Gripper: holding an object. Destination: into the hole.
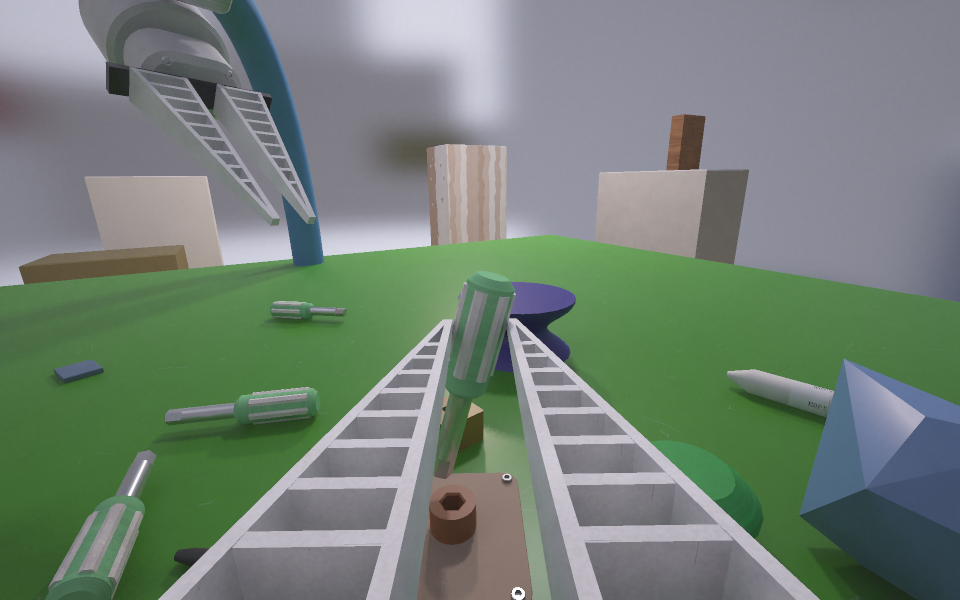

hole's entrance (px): (452, 501)
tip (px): (440, 472)
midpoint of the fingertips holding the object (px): (479, 324)
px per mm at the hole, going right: 2.3
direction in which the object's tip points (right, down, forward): [-0.25, 0.93, 0.27]
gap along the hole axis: 11 mm
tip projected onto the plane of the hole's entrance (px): (441, 492)
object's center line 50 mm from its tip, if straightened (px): (435, 369)

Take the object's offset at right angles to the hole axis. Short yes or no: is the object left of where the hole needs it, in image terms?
Yes

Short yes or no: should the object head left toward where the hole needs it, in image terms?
No

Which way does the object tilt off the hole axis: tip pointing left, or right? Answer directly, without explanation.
left

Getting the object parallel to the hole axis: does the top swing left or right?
left

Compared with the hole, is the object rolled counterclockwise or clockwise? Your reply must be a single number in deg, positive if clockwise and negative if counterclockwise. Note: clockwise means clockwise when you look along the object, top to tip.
0.0

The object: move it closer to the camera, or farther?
Closer

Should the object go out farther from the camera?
No
